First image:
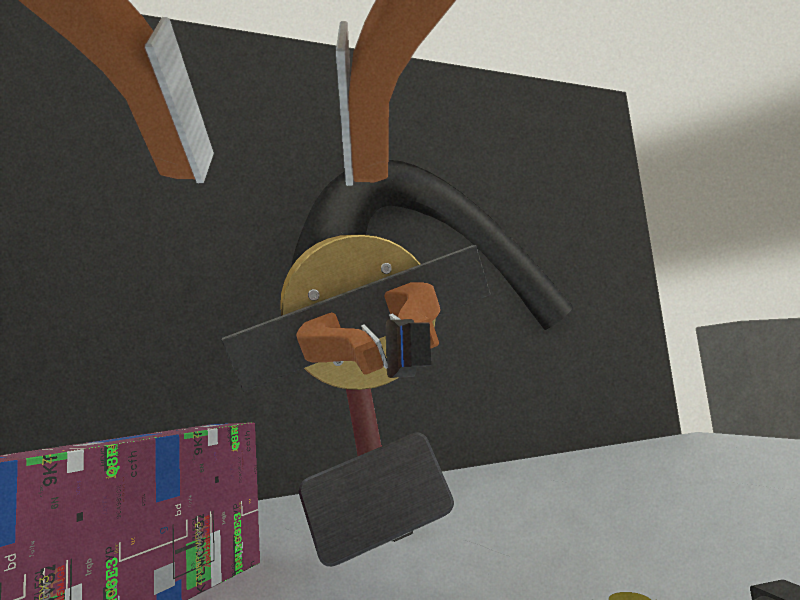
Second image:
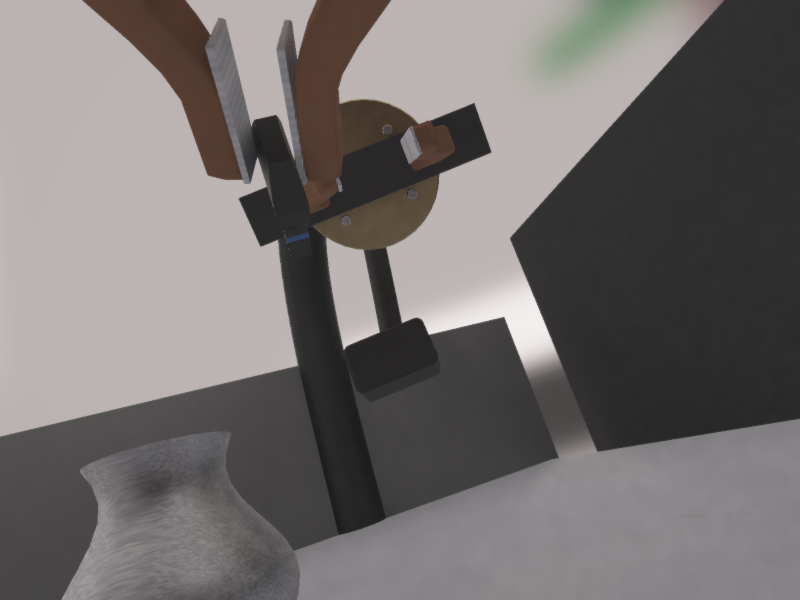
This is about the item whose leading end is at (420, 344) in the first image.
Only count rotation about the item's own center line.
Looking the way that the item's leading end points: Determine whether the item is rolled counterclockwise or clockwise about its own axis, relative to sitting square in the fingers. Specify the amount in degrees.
Counterclockwise, 19.9 degrees

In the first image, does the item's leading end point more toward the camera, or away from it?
Toward

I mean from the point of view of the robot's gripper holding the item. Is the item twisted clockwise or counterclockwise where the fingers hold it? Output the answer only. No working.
Counterclockwise
